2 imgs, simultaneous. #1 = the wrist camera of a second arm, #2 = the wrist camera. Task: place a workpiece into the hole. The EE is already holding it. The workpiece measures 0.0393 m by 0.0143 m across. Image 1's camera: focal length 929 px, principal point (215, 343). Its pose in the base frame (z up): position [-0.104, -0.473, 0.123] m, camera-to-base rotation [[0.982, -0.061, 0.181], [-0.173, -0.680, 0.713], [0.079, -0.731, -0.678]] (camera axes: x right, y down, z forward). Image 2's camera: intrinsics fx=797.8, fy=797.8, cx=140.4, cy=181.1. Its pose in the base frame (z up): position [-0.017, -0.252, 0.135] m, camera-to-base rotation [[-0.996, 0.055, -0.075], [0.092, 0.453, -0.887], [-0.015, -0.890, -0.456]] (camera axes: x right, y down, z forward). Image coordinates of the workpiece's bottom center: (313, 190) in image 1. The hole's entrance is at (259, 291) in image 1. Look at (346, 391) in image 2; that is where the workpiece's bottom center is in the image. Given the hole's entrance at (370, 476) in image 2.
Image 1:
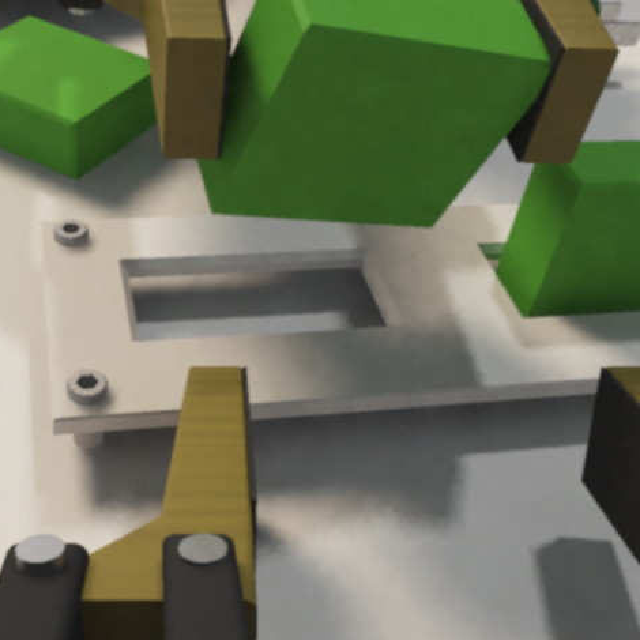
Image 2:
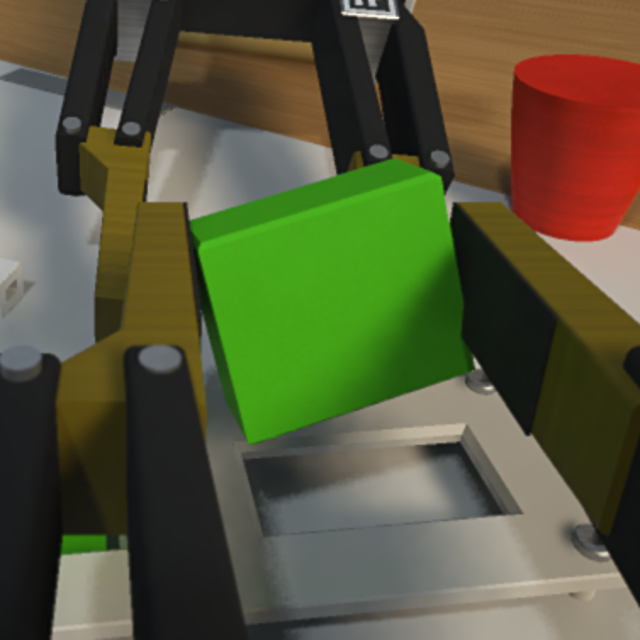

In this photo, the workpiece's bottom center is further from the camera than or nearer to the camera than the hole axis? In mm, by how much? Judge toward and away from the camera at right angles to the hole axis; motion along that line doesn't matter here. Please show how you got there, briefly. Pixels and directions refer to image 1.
Image 1: bottom at (313, 190), hole at (259, 291)
Image 2: bottom at (346, 391), hole at (370, 476)
Let g be the gap along the axis, d the offset away from image 1's camera, and s the offset to the right in image 1
s ≈ 6.2 mm
In image 1 it looks 17.3 mm out along the axis: 0.78 g + 0.63 d - 0.02 s = 17.3
In image 2 it looks 12.5 mm out along the axis: 0.7 g - 0.71 d - 0.09 s = 12.5
Solving: g = 20.7 mm, d = 2.0 mm
Answer: 2.0 mm further

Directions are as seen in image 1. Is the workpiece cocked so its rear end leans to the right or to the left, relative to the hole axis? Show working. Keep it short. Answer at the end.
Bottom at (313, 190)
30 mm back along its center line: (405, 42)
If it were straight, that would be at (345, 8)
The difference has a component of 63.0 px to the right
At about 7.34 px/mm, that's 63.0 / 7.34 = 8.6 mm
Its rear end leans asin(8.6 / 30) = 17° that way, so its bottom points to the left
Answer: right

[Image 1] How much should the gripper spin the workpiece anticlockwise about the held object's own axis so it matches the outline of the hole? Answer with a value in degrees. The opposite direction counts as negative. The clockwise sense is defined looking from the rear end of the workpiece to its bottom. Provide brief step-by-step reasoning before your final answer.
Across its bottom, its midline runs from (205, 182) to (410, 198)
Matched to the hole, that would run from (203, 173) to (413, 206)
So it's rolled about 5° anticlockwise
Answer: -5

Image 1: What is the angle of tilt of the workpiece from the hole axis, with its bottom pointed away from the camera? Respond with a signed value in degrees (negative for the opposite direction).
9

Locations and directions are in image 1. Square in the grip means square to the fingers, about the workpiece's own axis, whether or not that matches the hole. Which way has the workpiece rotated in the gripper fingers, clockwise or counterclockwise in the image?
Counterclockwise

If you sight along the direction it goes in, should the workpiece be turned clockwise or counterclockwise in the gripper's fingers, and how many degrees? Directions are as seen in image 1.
Clockwise, 9 degrees
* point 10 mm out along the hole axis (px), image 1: (265, 245)
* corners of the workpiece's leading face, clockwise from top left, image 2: (232, 407), (430, 343), (468, 373), (253, 444)
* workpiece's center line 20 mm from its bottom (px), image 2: (323, 284)
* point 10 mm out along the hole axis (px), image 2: (376, 435)
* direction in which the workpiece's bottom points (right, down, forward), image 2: [0.26, 0.94, 0.23]
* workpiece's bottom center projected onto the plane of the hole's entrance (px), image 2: (335, 478)
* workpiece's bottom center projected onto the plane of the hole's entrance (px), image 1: (295, 289)
